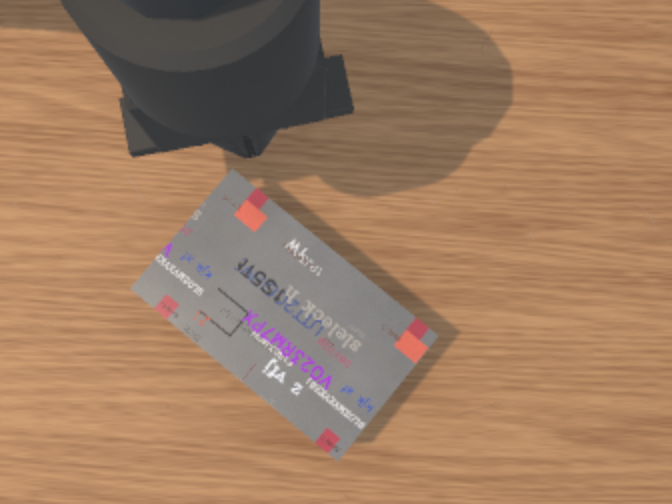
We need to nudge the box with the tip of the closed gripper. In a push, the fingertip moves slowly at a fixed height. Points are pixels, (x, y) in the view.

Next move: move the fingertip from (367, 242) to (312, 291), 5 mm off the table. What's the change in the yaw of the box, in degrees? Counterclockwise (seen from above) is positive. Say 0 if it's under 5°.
0
